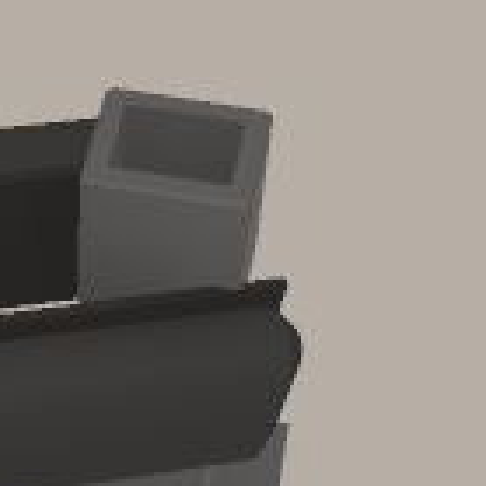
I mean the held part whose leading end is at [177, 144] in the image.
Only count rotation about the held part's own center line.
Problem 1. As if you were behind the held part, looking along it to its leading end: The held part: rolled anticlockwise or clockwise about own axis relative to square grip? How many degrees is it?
Anticlockwise, 29°
